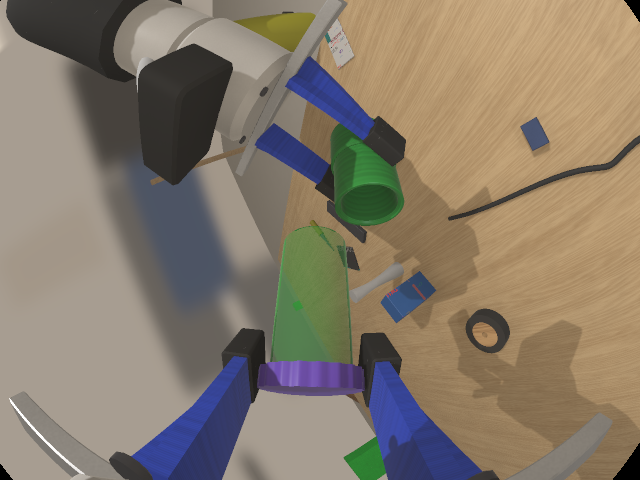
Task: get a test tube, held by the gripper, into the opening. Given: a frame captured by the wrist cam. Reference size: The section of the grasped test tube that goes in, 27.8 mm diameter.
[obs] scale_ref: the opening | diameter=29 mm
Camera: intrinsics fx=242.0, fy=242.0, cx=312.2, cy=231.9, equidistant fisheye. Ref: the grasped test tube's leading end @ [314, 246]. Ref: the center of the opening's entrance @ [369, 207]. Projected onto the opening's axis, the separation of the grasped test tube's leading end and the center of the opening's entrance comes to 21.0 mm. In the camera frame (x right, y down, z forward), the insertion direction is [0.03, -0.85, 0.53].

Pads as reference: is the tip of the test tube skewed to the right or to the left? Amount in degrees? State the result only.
Left, 0.5 degrees

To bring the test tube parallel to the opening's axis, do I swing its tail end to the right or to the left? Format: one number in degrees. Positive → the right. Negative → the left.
-1.9

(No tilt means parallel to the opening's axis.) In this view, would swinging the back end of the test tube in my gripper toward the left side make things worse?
No

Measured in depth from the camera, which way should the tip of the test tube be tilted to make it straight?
Toward the camera

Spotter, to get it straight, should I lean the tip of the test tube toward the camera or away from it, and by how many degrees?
Toward the camera, 11.1°
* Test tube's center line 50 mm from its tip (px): [311, 358]
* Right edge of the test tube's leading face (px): [342, 244]
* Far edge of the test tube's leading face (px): [317, 262]
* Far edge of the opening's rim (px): [368, 223]
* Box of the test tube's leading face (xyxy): [287, 226, 342, 262]
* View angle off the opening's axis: 52.8 degrees
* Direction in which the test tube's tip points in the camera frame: [0.03, -0.73, 0.68]
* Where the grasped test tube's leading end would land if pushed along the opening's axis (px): [315, 208]
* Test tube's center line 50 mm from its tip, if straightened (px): [310, 361]
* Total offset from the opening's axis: 27 mm
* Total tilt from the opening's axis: 11.2 degrees
